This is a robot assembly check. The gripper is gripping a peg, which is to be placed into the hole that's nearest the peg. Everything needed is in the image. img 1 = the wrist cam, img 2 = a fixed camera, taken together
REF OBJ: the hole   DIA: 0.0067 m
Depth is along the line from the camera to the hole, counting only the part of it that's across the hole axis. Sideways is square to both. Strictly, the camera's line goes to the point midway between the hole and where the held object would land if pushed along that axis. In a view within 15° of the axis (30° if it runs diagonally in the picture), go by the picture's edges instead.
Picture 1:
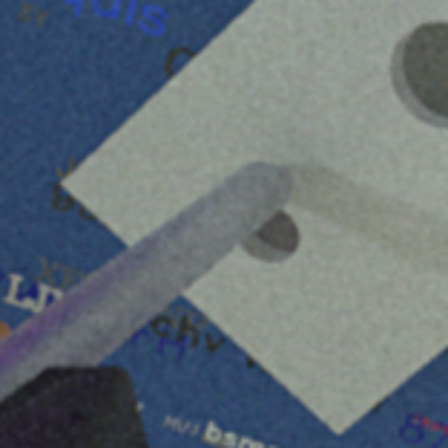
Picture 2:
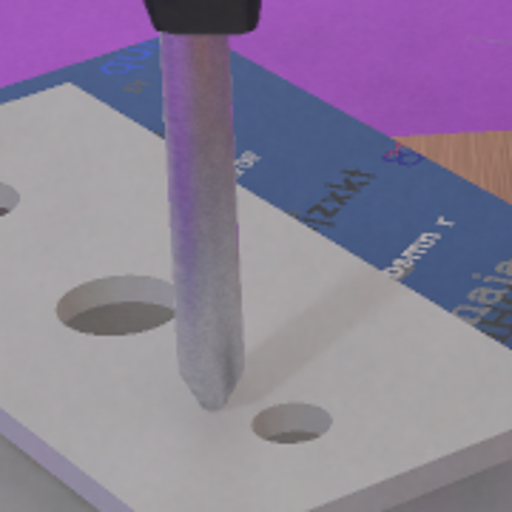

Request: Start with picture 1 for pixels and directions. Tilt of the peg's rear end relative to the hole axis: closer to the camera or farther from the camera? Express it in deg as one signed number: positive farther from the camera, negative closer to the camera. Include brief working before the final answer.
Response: If it were straight, the peg would be seen about 38° from end-on
It's seen about 36° from end-on
Its rear end leans 38 - 36 = 2° closer to the camera, so its tip points farther from the camera
So: -2
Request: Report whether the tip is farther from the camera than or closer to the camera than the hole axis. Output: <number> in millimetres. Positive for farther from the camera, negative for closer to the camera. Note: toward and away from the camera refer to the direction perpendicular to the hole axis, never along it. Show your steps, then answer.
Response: Picture 1: tip at [280, 174], hole at [267, 233]
Picture 2: tip at [213, 405], hole at [291, 423]
Let g be the gap along the axis, d the offset away from picture 1's camera, and s the offset downward in picture 1
s ≈ -4.2 mm
In picture 1 it looks -4.5 mm out along the axis: 0.64 g + 0.77 d + 0.02 s = -4.5
In picture 2 it looks 1.9 mm out along the axis: 0.87 g - 0.44 d + 0.21 s = 1.9
Solving: g = 0.2 mm, d = -5.9 mm
So: -5.9
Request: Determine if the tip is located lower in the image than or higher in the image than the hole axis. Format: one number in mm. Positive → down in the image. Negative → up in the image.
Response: -4.2
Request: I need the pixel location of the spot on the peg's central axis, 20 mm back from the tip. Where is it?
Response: [154, 271]
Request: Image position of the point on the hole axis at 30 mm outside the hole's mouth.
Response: [30, 407]
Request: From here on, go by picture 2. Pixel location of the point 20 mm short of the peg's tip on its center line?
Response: [201, 181]
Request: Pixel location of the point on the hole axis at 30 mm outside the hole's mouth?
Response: [265, 88]
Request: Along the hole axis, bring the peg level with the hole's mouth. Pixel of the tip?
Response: [213, 407]
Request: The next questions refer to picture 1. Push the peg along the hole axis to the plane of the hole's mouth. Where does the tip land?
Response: [281, 173]
